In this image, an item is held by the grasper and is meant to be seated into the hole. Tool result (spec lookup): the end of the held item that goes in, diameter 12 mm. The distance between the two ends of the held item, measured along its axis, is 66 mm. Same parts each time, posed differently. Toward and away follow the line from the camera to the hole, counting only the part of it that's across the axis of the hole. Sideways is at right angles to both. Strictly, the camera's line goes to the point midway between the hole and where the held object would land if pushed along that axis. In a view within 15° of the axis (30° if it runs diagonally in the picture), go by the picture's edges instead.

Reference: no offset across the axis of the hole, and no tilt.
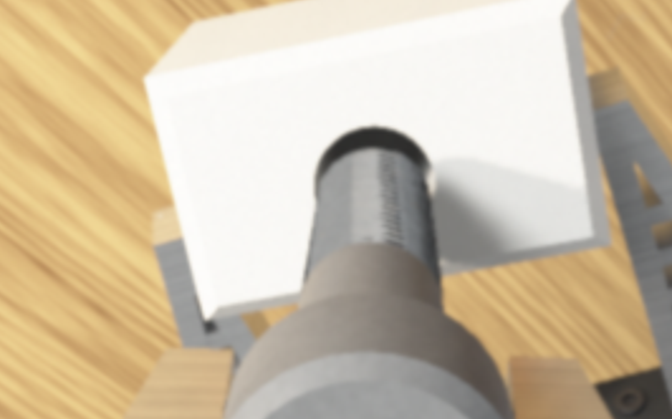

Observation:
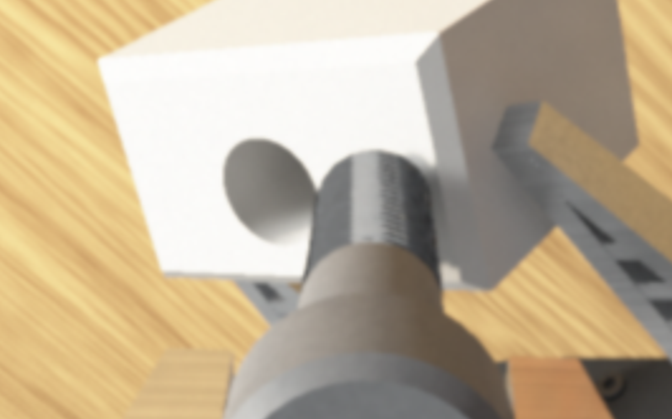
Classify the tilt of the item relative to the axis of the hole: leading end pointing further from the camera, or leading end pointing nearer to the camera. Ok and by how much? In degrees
Further, 31°
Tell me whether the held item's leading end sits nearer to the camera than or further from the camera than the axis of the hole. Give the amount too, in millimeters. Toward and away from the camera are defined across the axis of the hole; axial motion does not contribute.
Nearer, 14 mm
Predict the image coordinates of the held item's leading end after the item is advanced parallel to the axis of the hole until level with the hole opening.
(388,191)
